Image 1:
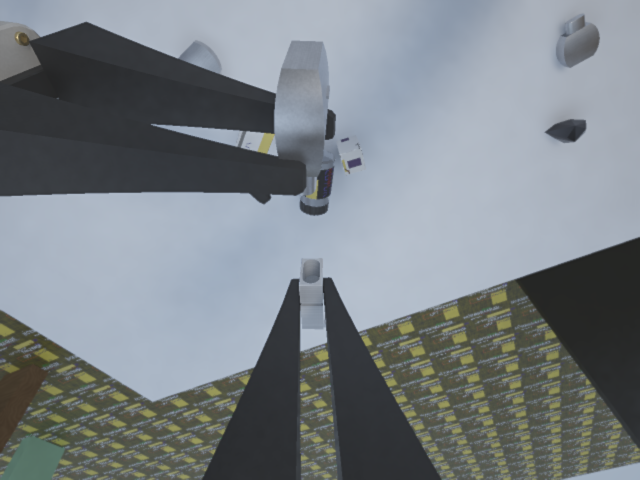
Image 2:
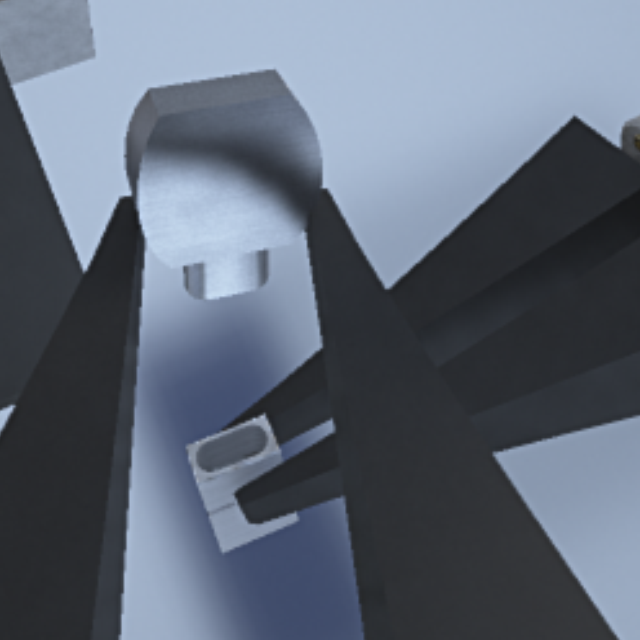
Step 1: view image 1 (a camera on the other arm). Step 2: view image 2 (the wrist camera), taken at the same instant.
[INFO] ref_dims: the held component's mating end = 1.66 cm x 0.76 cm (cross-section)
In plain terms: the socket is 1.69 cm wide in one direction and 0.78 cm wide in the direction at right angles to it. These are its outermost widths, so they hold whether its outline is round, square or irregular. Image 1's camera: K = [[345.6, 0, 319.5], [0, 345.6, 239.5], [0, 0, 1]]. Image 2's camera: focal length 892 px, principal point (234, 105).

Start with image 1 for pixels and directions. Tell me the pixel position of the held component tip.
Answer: (306, 181)
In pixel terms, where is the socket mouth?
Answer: (311, 270)
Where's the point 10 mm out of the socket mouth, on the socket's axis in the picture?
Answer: (310, 253)
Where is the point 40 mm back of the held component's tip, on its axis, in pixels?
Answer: (303, 63)
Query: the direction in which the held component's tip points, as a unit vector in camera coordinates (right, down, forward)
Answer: [-0.01, 0.70, 0.71]
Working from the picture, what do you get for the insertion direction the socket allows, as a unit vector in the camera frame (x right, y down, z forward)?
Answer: [0.02, 0.81, 0.58]
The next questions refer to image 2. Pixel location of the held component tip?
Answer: (227, 282)
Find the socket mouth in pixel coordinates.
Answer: (231, 448)
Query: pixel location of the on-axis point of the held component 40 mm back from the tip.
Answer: (220, 103)
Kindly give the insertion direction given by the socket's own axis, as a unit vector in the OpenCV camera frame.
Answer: [0.18, 0.80, 0.58]
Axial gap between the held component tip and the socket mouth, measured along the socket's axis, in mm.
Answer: 49.4 mm
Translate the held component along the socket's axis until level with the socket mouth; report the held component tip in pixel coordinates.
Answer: (267, 432)
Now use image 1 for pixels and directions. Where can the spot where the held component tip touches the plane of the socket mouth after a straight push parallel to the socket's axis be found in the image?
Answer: (311, 283)
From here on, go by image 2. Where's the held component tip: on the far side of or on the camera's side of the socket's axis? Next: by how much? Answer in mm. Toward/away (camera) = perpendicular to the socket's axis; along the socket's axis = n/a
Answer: Far side, 1.0 mm
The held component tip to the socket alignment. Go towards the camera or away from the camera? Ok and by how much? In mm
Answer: Towards, 1.0 mm
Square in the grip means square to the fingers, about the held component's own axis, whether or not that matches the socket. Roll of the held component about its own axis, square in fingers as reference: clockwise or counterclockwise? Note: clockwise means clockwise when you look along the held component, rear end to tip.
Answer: Counterclockwise
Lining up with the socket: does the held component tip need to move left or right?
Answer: Left
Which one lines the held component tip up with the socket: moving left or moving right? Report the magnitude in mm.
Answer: Left, 8.5 mm
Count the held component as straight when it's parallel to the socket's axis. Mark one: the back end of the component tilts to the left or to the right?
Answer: right
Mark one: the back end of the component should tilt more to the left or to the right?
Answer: left
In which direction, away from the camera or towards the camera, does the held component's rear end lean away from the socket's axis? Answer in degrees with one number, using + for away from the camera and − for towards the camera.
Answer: 3.0
